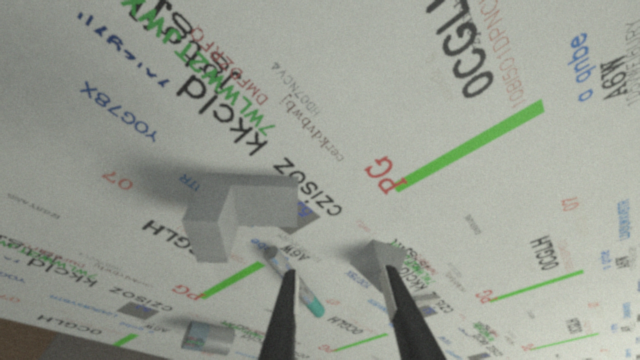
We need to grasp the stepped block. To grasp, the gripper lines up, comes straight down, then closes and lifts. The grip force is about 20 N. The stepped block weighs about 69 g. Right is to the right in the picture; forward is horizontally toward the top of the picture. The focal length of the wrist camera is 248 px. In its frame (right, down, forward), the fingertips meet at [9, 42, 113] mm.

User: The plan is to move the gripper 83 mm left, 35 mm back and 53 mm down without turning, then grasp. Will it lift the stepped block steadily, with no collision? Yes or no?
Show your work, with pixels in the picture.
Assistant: Open fingertips: [184, 236] and [239, 234]
Their height above the table: 41 mm
Way in: clear.
The fingers overlap it by 8 mm from their tips.
Width at the pads: 22 mm
Once gripped, the pads press on it head-on.
Weight: about 69 g
Center of mass: [237, 210], 13 mm horizontally from the middle of where it's gripped
The pads can hold that.
Answer: Yes

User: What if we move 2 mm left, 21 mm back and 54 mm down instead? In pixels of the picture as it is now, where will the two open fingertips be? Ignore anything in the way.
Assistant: [298, 218] and [354, 216]

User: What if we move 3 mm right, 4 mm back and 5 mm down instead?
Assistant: [305, 269] and [384, 266]
